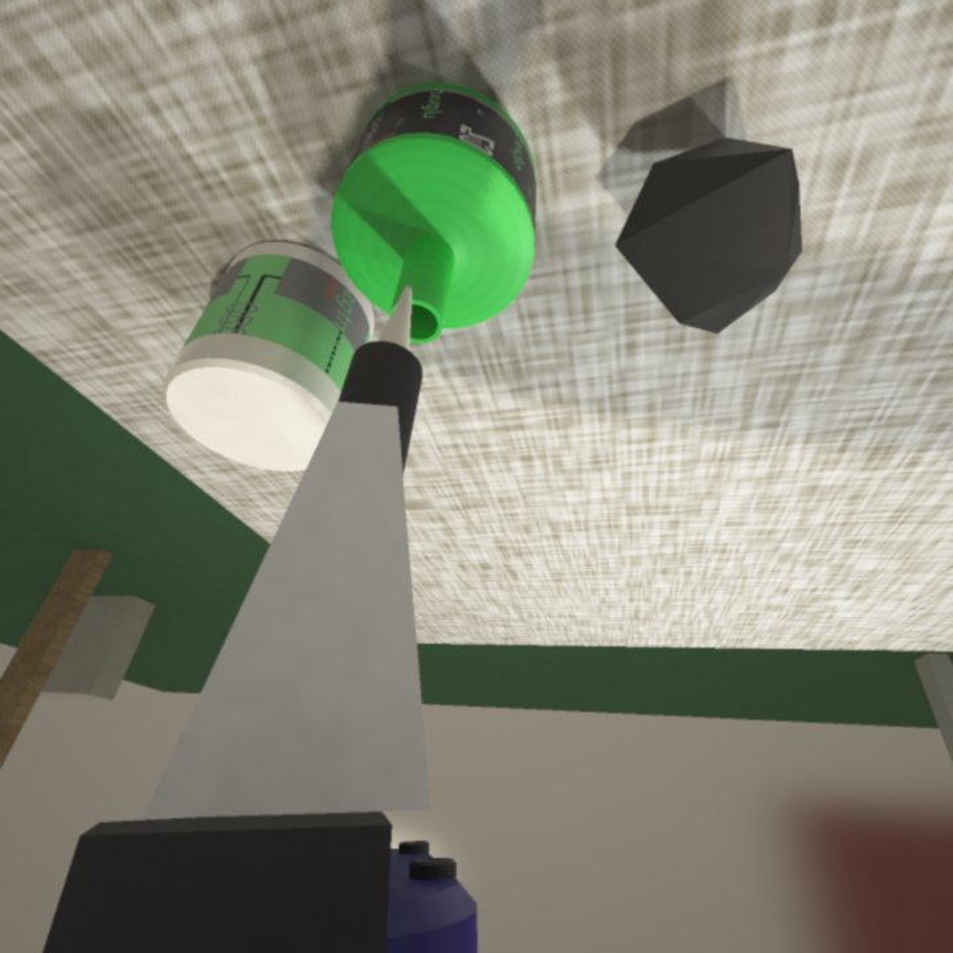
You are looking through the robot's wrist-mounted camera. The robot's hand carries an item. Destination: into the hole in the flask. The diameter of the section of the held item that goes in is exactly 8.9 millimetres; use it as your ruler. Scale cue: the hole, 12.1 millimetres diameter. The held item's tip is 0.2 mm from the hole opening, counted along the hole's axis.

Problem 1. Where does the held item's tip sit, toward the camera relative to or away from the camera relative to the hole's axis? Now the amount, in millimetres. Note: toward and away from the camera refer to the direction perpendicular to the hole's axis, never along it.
Toward, 10.0 mm
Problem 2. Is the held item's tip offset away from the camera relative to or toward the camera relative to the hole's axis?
Toward
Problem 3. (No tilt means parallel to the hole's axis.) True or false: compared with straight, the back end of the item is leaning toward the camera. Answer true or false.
true
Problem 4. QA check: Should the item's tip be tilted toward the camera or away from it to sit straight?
The tip should be tilted 2.5° toward the camera.
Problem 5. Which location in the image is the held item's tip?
(408, 289)
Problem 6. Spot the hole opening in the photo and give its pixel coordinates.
(416, 322)
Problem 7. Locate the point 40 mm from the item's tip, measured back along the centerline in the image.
(379, 401)
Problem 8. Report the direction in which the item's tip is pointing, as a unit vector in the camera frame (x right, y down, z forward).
[0.08, -0.81, 0.59]
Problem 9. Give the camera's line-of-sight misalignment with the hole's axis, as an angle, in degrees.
41.3°
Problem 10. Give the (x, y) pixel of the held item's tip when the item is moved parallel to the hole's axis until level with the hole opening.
(408, 288)
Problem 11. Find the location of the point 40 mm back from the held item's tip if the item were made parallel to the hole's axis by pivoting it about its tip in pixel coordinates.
(378, 406)
